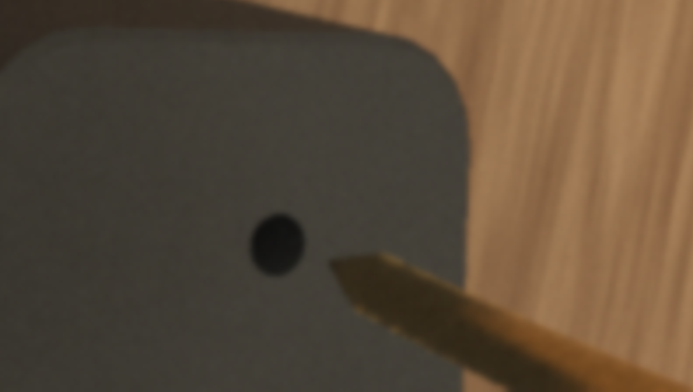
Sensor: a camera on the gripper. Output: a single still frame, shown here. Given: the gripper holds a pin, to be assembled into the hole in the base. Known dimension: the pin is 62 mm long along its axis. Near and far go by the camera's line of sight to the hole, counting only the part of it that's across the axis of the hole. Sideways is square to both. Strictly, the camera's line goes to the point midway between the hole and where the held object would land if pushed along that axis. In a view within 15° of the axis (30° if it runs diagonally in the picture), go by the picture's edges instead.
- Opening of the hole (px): [277, 245]
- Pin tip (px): [332, 263]
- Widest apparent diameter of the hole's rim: 64 px
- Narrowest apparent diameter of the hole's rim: 54 px
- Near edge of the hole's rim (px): [252, 234]
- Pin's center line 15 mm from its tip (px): [450, 322]
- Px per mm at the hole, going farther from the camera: 12.8

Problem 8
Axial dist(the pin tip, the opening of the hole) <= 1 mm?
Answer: No
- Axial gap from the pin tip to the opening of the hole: 7.7 mm
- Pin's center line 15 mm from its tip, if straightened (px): [485, 323]
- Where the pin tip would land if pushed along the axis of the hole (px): [267, 235]

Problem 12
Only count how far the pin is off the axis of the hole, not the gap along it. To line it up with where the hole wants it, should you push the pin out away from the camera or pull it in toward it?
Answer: Push out

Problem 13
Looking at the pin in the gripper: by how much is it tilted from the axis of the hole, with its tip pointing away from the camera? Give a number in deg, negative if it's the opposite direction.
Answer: 9

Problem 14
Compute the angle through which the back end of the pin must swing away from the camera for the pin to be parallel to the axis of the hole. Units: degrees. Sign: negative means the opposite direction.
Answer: 9
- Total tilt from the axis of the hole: 9 degrees
